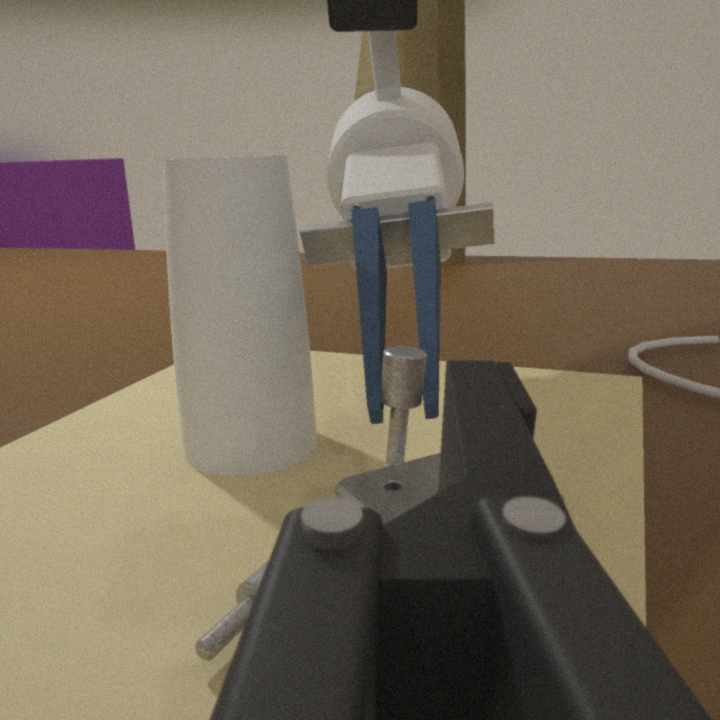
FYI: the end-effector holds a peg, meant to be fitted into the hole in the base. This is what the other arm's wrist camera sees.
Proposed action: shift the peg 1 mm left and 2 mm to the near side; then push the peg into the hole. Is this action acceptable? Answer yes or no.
No. Swing the peg's back end 6° left, pivoting on its bottom. Then make that move, and slide it straight in.

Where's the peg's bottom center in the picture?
(394, 464)

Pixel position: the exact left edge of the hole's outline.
(383, 485)

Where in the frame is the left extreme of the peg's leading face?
(388, 463)

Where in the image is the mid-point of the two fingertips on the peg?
(403, 414)

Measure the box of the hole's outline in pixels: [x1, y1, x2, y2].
[383, 481, 402, 490]

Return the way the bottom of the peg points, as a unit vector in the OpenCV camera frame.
[-0.07, 0.96, 0.29]

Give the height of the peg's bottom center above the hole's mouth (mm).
7 mm

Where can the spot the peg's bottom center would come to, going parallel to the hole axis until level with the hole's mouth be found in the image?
(395, 483)

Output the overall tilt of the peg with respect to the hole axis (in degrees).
6°
